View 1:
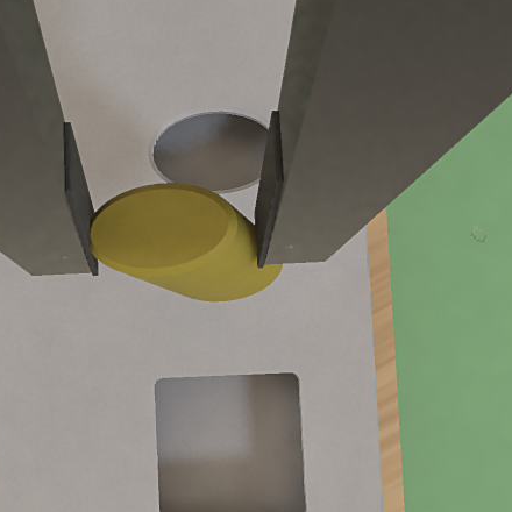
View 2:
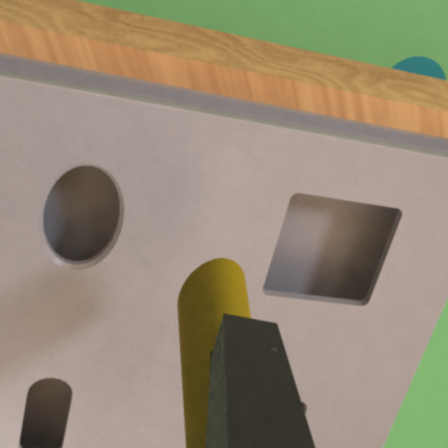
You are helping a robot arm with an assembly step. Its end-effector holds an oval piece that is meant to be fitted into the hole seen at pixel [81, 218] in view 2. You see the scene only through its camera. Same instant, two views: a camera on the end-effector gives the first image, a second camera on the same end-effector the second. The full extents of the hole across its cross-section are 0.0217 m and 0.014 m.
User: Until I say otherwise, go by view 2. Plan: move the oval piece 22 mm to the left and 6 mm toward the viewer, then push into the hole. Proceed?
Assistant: No. Swing the oval piece's back end 3° to the right and 13° toward the viewer, pivoting on its tip. Then make that move, and push it straight in.
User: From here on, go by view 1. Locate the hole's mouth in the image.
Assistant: (215, 149)
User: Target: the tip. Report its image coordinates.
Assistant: (222, 265)
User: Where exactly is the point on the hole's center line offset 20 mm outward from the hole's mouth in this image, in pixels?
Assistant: (219, 117)
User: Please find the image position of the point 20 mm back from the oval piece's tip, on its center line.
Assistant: (192, 248)
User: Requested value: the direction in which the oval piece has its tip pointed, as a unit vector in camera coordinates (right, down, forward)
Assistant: [0.30, 0.05, 0.95]
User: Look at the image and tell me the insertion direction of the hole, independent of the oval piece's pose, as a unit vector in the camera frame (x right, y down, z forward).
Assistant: [0.06, 0.08, 1.00]
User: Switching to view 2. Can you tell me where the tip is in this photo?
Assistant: (210, 291)
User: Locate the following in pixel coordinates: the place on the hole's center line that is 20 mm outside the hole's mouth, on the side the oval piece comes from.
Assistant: (78, 277)
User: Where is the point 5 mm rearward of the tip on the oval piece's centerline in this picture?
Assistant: (213, 313)
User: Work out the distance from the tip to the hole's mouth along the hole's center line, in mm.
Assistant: 19
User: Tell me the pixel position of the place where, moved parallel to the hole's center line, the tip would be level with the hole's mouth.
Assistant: (198, 236)
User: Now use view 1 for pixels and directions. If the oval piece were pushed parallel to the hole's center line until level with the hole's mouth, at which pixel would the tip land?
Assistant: (218, 281)
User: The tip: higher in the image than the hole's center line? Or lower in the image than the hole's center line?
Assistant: lower
